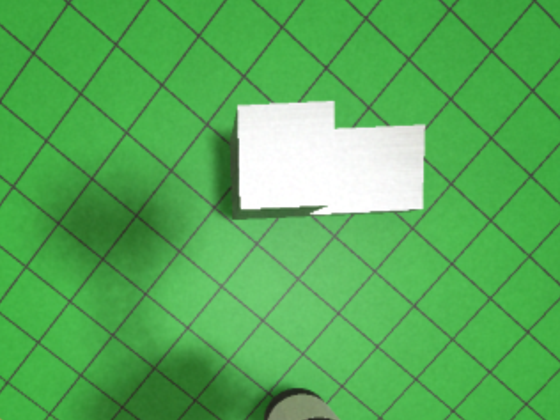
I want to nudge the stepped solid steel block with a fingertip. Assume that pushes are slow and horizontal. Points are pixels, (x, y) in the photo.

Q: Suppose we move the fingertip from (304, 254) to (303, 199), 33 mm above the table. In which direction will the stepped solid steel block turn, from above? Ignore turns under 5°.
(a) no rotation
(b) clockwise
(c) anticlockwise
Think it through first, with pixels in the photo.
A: In the photo, it goes mostly up.
The center of mass is at (301, 170).
The push's line passes through the center of mass.
Pushing up, through the center of mass, slides it with almost no turn.
Answer: a
